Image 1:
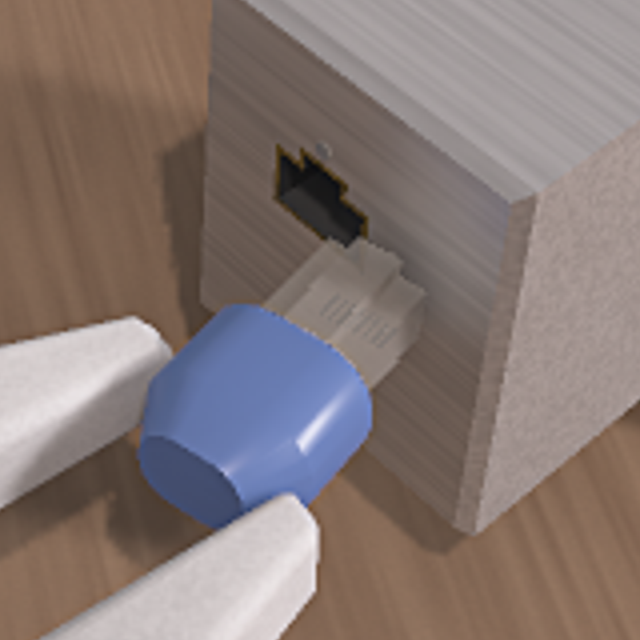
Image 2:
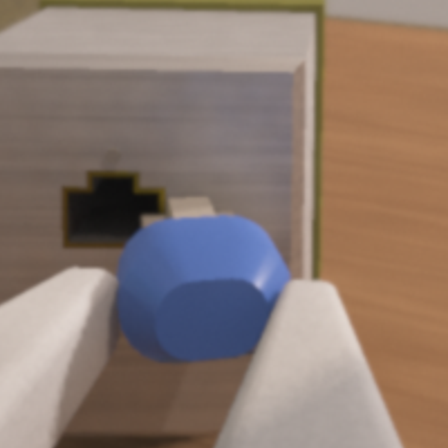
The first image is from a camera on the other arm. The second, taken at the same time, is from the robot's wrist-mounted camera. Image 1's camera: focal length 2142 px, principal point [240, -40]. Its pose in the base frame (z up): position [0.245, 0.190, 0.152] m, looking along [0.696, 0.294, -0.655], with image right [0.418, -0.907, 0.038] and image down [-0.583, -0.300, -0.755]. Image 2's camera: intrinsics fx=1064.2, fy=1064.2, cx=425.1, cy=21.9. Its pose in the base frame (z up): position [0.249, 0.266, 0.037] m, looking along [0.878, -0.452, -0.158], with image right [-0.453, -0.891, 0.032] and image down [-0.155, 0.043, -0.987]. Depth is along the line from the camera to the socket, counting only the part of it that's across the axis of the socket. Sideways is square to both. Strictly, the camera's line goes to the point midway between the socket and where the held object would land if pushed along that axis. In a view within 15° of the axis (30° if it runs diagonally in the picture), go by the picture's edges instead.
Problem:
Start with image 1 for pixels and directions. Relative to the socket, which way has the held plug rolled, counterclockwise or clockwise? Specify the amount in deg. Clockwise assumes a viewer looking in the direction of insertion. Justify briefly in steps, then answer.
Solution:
Across its leading end, its midline runs from [326, 259] to [423, 313]
Matched to the socket, that would run from [326, 259] to [423, 313]
So it's rolled about 0°
Answer: 0°
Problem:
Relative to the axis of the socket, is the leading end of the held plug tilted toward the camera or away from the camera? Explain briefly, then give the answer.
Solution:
If it were straight, the held plug would be seen about 60° from end-on
It's seen about 49° from end-on
Its tail end leans 60 - 49 = 11° toward the camera, so its leading end points away from the camera
Answer: away
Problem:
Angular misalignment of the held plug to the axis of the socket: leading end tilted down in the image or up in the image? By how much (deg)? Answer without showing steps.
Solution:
up, 8°
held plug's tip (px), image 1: [374, 286]
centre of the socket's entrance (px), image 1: [319, 208]
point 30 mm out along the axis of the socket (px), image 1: [94, 359]
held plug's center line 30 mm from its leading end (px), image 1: [203, 468]
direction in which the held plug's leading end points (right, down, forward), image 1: [0.56, -0.45, 0.69]
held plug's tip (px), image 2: [187, 238]
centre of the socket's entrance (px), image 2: [114, 217]
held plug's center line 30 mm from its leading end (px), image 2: [210, 312]
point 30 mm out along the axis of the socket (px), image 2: [51, 315]
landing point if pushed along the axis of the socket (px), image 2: [189, 233]
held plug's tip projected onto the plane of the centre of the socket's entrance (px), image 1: [386, 278]
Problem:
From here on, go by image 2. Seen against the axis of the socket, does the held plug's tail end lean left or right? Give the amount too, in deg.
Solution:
right, 9°
